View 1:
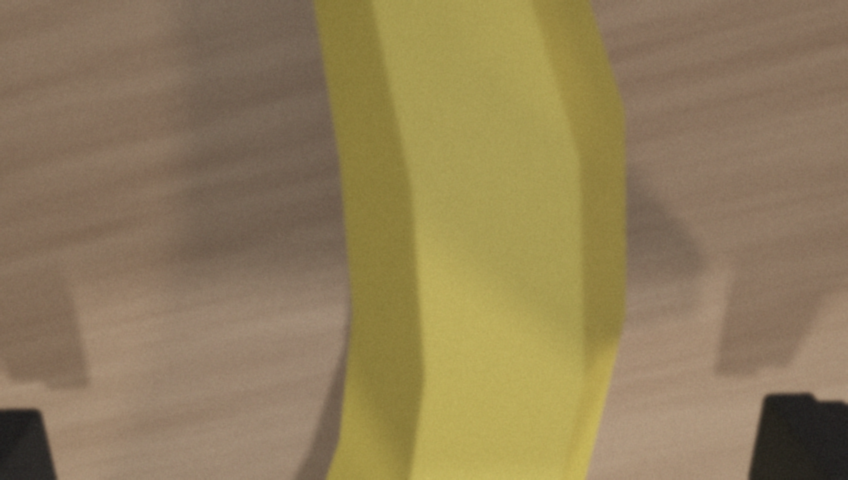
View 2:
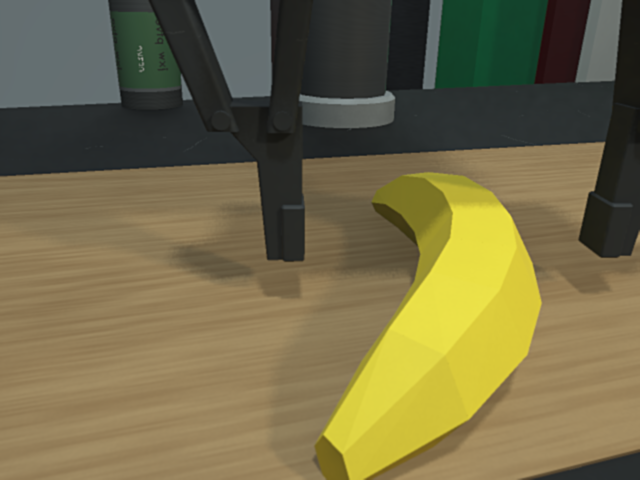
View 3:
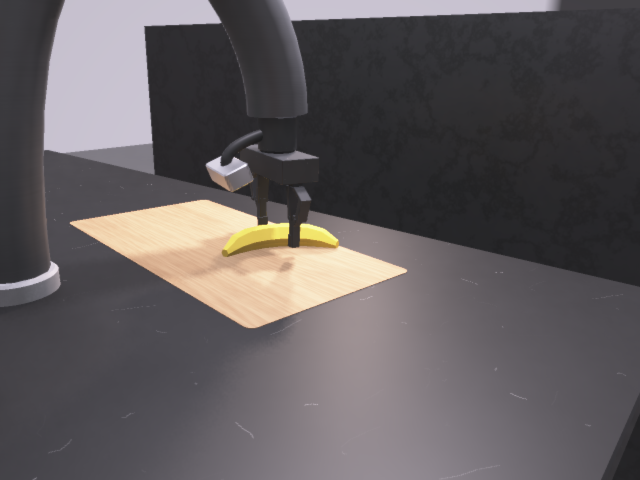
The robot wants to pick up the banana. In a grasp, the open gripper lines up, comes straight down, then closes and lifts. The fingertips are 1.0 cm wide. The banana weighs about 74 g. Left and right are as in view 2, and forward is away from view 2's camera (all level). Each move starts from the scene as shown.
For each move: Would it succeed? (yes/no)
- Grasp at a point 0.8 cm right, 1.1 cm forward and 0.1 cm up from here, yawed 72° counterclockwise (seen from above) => no
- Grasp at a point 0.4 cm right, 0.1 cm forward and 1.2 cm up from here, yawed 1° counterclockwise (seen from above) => no
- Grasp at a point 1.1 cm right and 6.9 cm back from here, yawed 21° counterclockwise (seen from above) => no
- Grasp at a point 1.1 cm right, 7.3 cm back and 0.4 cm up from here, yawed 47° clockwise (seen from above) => no
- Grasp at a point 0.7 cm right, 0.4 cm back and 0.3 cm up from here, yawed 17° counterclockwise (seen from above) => no
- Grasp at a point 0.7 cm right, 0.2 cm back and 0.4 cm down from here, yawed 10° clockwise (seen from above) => yes
